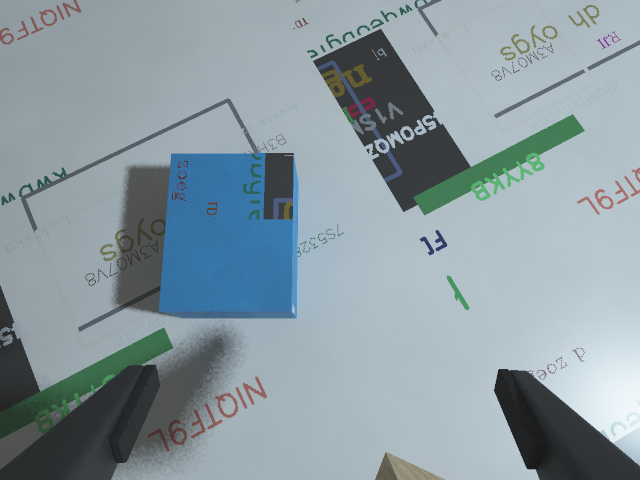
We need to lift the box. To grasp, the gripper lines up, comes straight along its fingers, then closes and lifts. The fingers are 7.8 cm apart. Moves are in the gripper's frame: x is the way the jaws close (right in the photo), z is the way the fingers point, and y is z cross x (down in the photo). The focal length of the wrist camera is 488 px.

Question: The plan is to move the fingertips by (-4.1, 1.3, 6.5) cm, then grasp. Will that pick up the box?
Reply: No

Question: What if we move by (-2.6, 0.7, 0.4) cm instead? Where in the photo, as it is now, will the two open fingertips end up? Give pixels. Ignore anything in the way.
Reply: (64, 383) and (379, 388)

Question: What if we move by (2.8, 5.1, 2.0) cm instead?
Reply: (291, 455) and (540, 459)

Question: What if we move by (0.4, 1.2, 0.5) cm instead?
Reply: (188, 397) and (499, 402)

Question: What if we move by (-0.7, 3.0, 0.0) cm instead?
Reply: (148, 463) and (448, 468)
